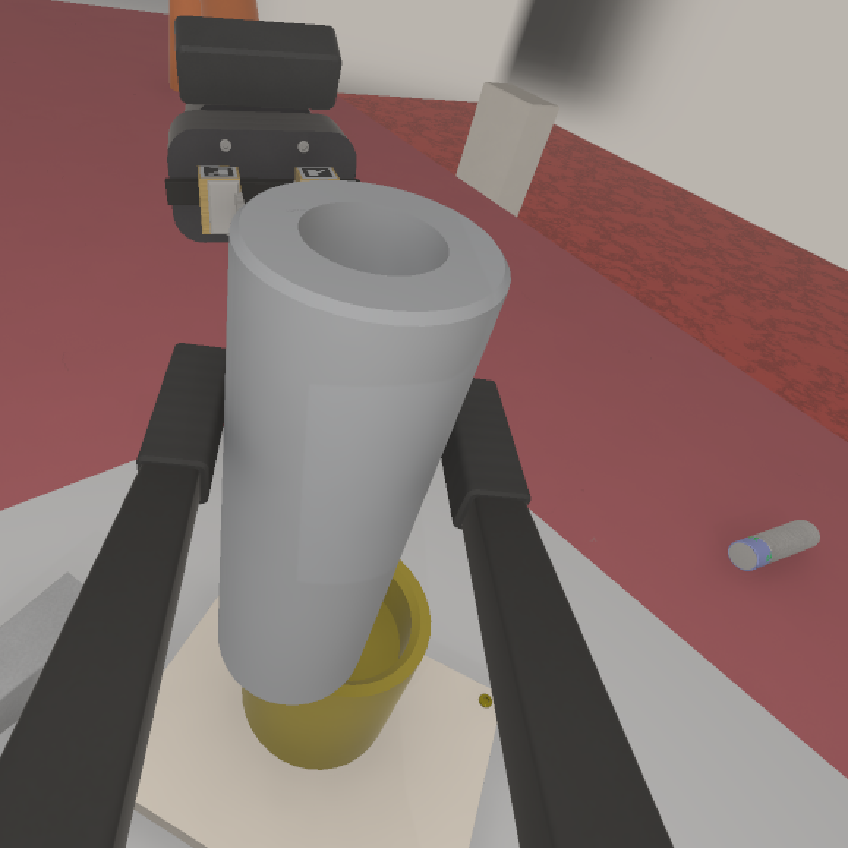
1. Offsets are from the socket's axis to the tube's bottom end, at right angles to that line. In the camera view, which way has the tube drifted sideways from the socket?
To the left

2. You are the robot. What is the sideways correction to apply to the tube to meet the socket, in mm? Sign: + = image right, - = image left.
+11 mm

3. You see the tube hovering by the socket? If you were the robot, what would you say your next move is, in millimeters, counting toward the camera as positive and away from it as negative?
-15 mm

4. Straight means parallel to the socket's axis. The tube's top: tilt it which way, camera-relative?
Away from the camera.

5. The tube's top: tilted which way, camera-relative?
Toward the camera.

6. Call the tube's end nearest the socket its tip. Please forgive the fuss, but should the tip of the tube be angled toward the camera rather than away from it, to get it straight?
Yes
